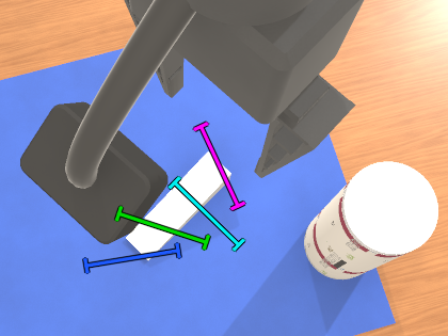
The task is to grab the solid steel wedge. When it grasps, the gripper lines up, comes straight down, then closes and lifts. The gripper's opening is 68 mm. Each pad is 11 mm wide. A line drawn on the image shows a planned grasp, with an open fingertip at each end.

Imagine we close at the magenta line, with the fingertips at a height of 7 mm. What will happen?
A finger catches its edge, and pushes it aside.
